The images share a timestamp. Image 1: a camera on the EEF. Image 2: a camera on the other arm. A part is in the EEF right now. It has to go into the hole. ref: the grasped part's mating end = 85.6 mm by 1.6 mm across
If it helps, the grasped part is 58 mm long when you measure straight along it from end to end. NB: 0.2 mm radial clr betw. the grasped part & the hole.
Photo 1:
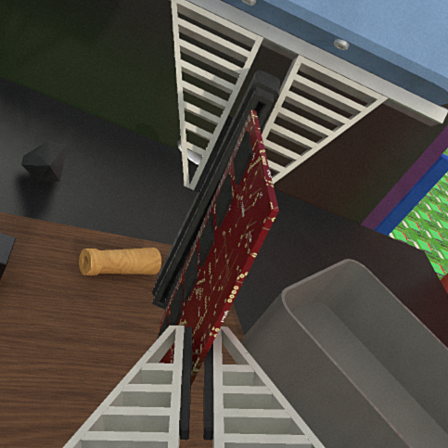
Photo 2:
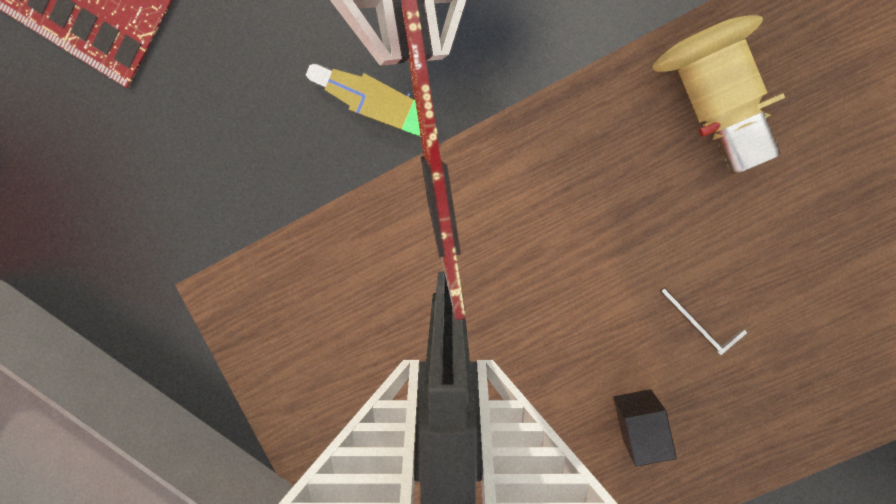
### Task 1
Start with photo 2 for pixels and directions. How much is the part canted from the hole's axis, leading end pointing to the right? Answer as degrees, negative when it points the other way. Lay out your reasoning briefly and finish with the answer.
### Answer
Leading end at (446, 266)
50 mm back along its center line: (411, 42)
If it were straight, that would be at (446, 39)
The difference has a component of 35.2 px to the left
At about 4.64 px/mm, that's 35.2 / 4.64 = 7.6 mm
Its rear end leans asin(7.6 / 50) = 9° that way, so its leading end points to the right
Answer: 9
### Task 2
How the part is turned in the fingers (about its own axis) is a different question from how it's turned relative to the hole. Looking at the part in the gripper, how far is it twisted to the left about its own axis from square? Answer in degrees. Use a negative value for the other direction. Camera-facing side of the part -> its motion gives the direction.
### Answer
19
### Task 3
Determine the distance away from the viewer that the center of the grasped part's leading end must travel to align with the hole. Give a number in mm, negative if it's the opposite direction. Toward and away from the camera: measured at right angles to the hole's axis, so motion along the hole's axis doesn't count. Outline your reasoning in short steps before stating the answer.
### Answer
Photo 2: leading end at (446, 266), hole at (447, 311)
Photo 1: leading end at (202, 228), hole at (206, 213)
Let g be the gap along the axis, d the offset away from photo 2's camera, and s the offset to the right in photo 2
s ≈ -0.3 mm
In photo 2 it looks 10.4 mm out along the axis: 0.96 g + 0.27 d = 10.4
In photo 1 it looks 4.7 mm out along the axis: 0.47 g + 0.87 d - 0.13 s = 4.7
Solving: g = 11.0 mm, d = -0.6 mm
Answer: 0.6
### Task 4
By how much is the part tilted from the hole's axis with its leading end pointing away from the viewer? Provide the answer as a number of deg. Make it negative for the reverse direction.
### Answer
0
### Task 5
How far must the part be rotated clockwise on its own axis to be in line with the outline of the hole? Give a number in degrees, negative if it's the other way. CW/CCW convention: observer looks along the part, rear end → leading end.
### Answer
3
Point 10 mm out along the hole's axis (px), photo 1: (201, 227)
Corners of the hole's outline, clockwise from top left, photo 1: (256, 106), (261, 109), (165, 301), (160, 299)
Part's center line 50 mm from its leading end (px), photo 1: (202, 333)
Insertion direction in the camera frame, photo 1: [0.14, -0.45, 0.88]
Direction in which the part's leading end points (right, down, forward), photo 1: [0.00, -0.50, 0.86]
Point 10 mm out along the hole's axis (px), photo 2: (447, 270)
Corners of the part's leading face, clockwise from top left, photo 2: (436, 239), (442, 238), (464, 315), (454, 317)
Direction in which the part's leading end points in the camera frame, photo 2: [0.15, 0.97, 0.18]
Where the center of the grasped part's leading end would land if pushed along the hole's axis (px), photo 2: (446, 312)
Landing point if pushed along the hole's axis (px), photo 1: (207, 212)
